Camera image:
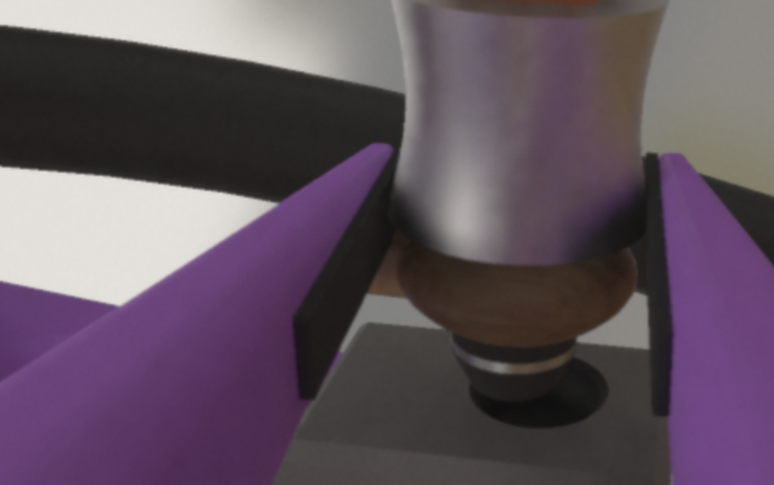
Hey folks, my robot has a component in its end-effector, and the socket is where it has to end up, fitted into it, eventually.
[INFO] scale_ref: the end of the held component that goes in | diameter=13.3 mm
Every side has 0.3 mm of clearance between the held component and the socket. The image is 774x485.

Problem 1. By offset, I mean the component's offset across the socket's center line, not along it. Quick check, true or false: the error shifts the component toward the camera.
True

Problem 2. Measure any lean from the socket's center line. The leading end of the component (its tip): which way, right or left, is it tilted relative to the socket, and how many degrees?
Left, 1.7°

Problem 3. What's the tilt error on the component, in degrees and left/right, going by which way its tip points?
1.7° left

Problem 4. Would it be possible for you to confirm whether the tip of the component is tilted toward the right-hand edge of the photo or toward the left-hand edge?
It is tilted toward the left-hand edge.

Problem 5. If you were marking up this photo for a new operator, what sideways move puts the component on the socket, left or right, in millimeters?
Right, 3 mm

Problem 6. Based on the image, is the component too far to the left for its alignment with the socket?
Yes

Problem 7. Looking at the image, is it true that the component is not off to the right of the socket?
Yes
